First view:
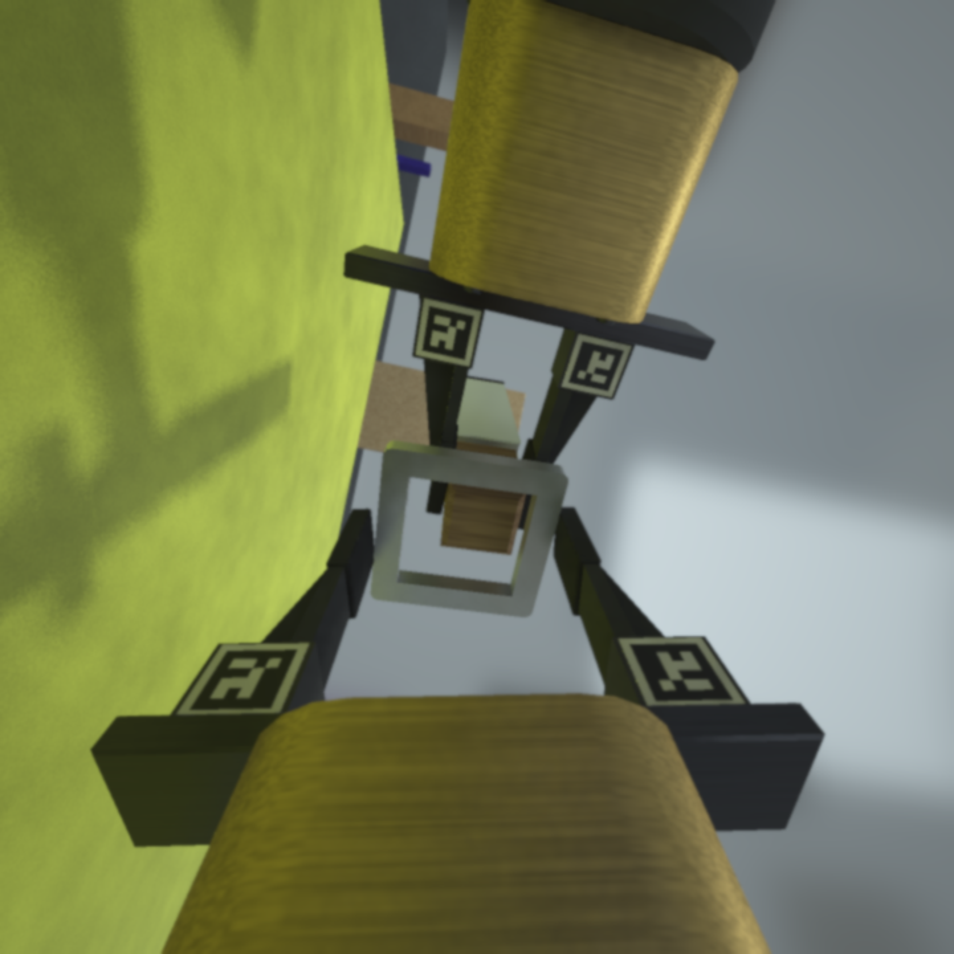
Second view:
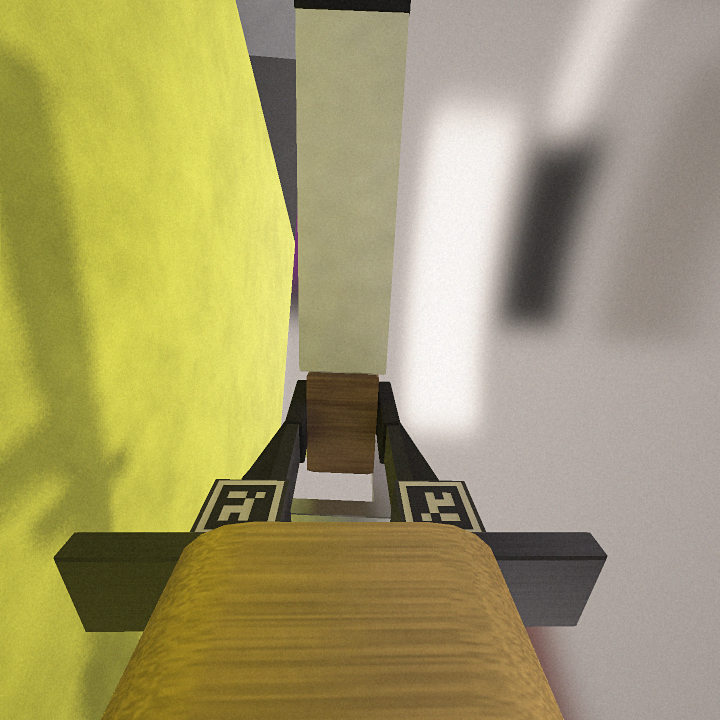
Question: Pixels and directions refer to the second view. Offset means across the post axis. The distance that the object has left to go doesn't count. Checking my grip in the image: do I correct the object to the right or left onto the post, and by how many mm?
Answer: Right, 5.5 mm
